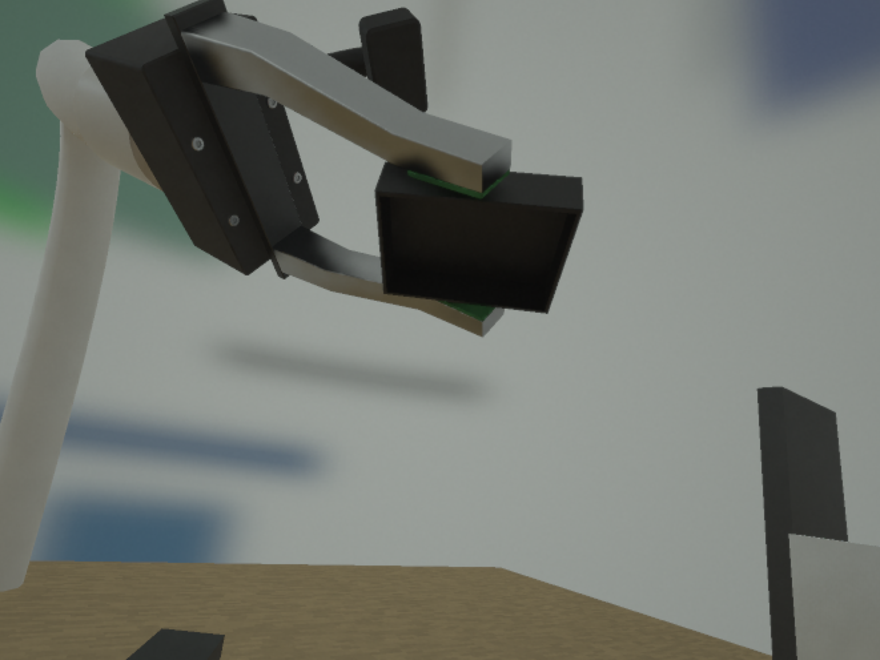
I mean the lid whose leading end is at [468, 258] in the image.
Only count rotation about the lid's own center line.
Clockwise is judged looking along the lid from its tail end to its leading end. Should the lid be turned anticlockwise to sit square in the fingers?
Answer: no
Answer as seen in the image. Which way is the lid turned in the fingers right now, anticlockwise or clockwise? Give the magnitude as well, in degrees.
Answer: clockwise, 7°
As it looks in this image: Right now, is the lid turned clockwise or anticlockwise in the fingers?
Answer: clockwise
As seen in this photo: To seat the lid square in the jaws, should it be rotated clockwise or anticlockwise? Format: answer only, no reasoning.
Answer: anticlockwise
